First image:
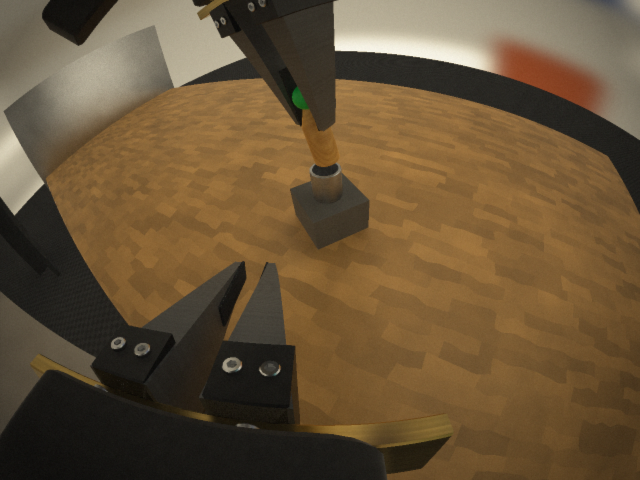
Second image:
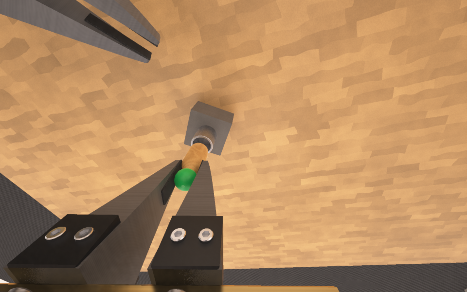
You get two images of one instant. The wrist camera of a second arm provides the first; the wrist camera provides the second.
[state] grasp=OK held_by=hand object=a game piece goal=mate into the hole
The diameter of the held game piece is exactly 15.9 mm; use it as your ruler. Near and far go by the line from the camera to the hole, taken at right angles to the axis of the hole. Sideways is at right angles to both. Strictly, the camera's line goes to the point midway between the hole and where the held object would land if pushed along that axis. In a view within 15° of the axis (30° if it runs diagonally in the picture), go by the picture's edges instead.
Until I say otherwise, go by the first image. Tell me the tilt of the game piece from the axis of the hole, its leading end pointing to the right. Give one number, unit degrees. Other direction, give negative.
10.3
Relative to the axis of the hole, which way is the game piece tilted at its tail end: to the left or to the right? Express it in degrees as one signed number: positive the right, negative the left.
-10.3
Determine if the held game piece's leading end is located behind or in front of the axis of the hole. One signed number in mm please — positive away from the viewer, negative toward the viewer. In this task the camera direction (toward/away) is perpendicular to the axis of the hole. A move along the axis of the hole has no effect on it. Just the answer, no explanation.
1
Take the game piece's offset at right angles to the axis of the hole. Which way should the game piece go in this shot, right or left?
It should go left.
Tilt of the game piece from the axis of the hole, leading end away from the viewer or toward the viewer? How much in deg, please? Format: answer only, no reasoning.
3.1° away
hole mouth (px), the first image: (325, 168)
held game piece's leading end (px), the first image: (327, 159)
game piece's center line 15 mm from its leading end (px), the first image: (320, 139)
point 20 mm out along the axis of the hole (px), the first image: (322, 140)
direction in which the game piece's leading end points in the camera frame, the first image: [0.28, 0.58, 0.76]
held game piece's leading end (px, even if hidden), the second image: (199, 151)
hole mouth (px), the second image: (201, 145)
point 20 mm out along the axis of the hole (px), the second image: (195, 158)
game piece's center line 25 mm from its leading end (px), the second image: (192, 165)
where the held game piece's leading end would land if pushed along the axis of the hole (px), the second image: (200, 147)
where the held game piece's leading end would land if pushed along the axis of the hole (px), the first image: (328, 167)
